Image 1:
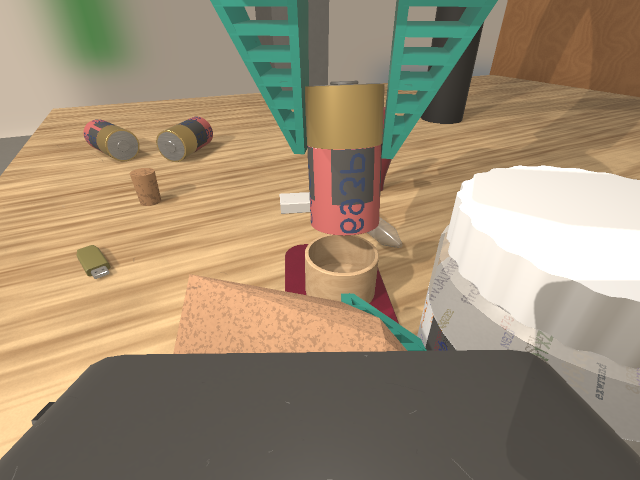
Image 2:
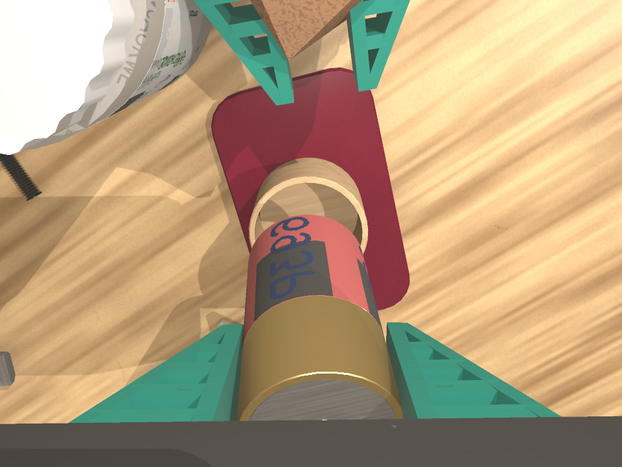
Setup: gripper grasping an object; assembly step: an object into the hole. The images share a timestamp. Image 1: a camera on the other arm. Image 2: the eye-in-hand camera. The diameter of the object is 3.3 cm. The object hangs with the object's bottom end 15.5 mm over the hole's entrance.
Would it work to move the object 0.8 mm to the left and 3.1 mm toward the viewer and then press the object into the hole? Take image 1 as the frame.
Not yet. Tilt the object's rear end 3° to the right and 9° toward the viewer, pivoting on its leading end. Then make that move, and guide it straight in.
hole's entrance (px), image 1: (341, 252)
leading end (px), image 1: (344, 222)
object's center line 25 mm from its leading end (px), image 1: (344, 171)
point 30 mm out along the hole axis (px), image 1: (344, 198)
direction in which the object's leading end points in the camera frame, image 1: [0.03, 0.91, 0.41]
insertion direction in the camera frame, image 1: [0.00, 0.84, 0.54]
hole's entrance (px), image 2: (308, 234)
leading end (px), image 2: (306, 264)
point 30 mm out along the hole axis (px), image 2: (307, 276)
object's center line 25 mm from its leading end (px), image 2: (311, 319)
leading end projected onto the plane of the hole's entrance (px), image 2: (306, 244)
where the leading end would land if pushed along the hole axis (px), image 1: (343, 248)
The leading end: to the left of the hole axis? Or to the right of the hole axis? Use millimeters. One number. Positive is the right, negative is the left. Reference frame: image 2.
-0.5
